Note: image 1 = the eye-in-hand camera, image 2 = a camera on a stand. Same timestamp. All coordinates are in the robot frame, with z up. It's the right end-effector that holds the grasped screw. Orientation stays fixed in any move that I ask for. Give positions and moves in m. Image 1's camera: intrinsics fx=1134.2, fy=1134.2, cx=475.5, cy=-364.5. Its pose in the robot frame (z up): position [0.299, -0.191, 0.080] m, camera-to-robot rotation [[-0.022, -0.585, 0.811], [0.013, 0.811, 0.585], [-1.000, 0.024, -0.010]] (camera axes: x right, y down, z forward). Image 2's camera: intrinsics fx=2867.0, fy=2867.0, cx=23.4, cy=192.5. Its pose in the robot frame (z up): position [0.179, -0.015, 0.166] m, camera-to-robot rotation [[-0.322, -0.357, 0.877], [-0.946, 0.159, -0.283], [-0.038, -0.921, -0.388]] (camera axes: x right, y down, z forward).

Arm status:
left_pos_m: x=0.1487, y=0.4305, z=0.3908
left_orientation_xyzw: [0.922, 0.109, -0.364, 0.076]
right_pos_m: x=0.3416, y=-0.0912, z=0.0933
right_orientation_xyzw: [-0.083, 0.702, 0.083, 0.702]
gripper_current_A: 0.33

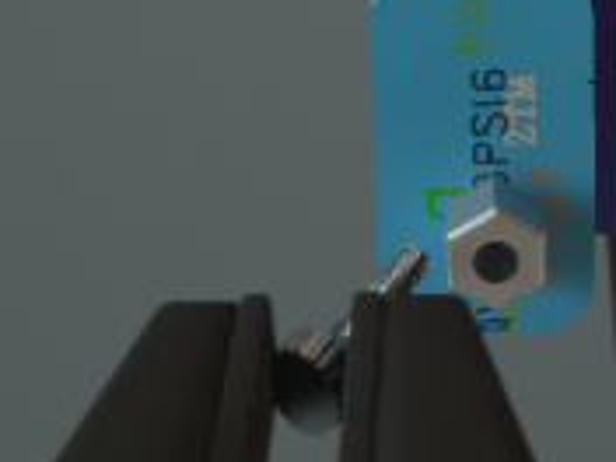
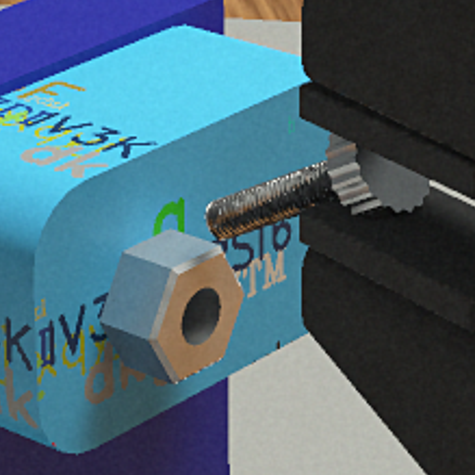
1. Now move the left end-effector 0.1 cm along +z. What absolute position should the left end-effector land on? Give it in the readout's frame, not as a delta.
x=0.1487, y=0.4305, z=0.3918

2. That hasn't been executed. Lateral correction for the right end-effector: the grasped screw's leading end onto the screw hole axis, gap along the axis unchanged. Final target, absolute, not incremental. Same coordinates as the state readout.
x=0.3411, y=-0.0902, z=0.0861
